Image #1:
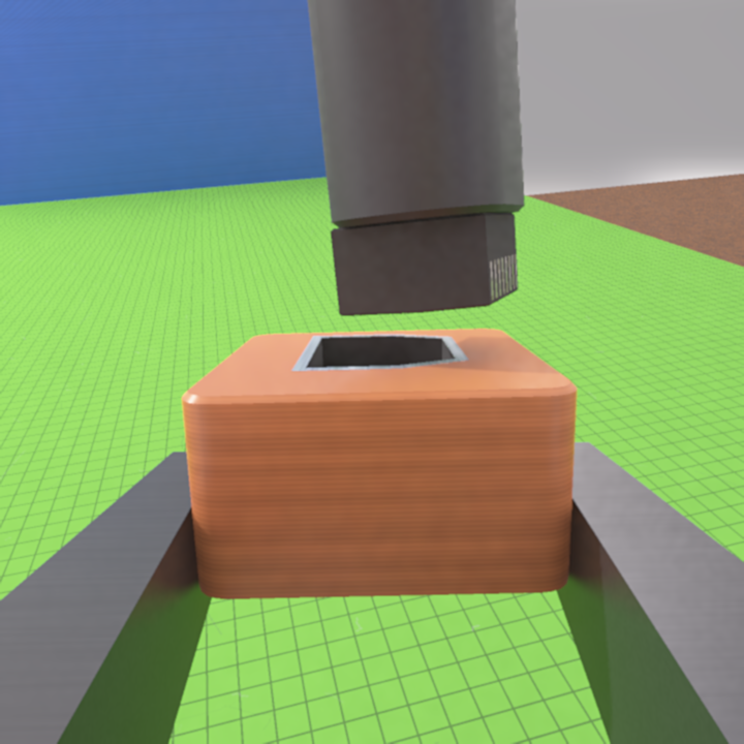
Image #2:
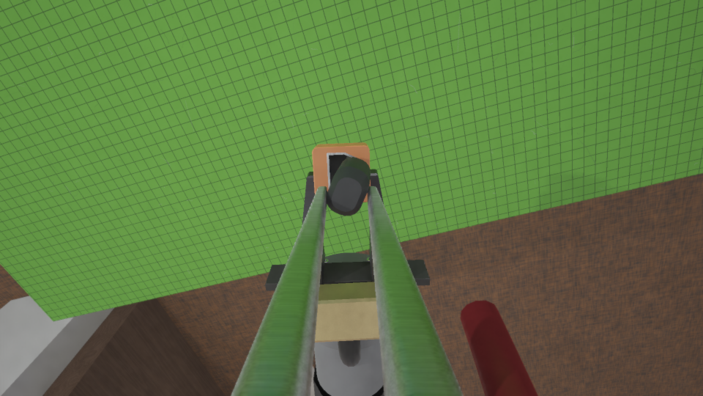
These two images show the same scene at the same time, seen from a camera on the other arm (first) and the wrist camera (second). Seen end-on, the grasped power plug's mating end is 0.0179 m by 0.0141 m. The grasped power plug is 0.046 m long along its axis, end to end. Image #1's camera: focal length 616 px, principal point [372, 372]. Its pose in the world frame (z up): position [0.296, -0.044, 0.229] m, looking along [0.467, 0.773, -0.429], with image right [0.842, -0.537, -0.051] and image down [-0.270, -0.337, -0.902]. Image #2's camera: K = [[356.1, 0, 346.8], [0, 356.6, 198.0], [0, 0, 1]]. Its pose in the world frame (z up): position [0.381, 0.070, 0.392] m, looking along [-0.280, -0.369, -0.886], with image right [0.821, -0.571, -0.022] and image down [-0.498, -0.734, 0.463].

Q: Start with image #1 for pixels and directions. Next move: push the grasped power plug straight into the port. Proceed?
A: No. Tilt the grasped power plug's back end 4 deg right, pivoting on its leading end. Roll it 24 deg counterclockwise, as seen from its back end. Move the grasped power plug 6.1 mm left and 1.8 mm to the far side. Then push it straight in.
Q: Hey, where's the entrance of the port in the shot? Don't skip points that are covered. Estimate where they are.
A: [381, 349]
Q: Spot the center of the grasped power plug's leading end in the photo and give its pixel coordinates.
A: [438, 301]
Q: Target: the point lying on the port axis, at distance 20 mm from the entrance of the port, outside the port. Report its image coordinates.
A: [376, 157]
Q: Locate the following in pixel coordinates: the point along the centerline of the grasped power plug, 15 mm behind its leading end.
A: [427, 151]
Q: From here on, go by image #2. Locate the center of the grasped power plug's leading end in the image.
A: [353, 175]
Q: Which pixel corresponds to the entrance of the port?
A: [342, 170]
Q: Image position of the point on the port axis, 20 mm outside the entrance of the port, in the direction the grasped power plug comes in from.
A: [341, 177]
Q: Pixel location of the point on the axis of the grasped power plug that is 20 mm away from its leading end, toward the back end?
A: [350, 182]
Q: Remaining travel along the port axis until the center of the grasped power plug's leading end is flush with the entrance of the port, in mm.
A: 5.3 mm
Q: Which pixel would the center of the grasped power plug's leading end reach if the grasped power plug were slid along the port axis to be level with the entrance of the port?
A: [352, 173]
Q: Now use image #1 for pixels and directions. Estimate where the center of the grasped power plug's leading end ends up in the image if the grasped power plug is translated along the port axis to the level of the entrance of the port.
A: [438, 351]
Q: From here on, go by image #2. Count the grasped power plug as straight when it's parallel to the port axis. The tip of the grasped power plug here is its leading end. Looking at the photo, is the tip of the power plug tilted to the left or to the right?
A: To the right.
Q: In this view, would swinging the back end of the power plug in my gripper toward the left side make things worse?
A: Yes
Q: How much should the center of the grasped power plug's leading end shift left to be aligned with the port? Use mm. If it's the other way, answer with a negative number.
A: 6.1
